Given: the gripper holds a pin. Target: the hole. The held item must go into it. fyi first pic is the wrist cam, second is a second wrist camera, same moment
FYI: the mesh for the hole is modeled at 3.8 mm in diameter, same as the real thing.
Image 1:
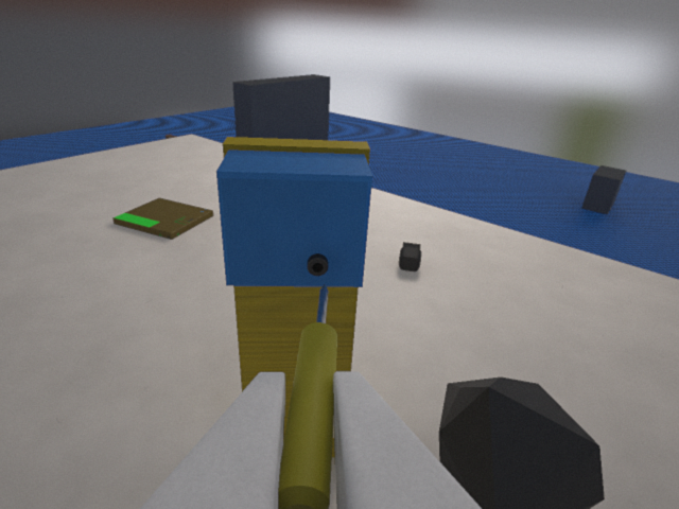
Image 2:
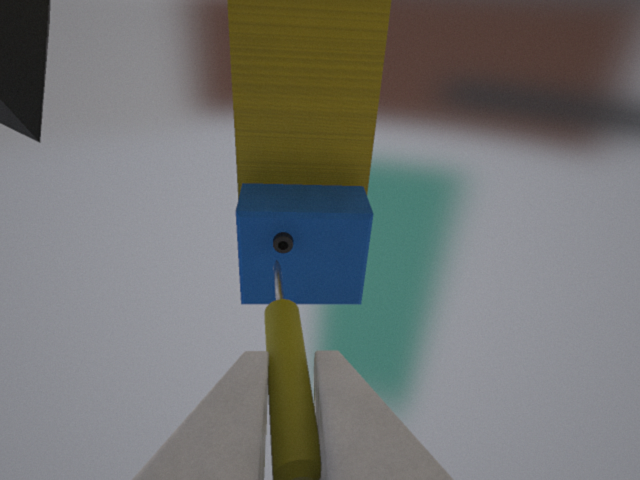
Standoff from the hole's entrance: 9.8 mm
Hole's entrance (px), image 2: (283, 245)
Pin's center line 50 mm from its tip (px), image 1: (311, 409)
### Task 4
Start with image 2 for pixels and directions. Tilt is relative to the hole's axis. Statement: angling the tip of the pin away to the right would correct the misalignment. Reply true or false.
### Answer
true
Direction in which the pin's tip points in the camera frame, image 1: [0.03, -0.48, 0.88]
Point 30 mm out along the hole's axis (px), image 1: (319, 323)
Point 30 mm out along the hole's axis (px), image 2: (281, 300)
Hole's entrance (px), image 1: (317, 267)
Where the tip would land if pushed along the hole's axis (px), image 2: (277, 244)
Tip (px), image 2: (276, 260)
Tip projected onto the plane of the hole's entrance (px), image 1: (323, 268)
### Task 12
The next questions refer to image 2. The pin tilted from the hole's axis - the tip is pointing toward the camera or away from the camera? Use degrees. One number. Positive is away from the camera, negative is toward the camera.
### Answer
0
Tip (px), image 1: (324, 284)
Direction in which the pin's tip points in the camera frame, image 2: [-0.15, -0.52, 0.84]
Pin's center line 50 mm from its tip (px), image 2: (289, 383)
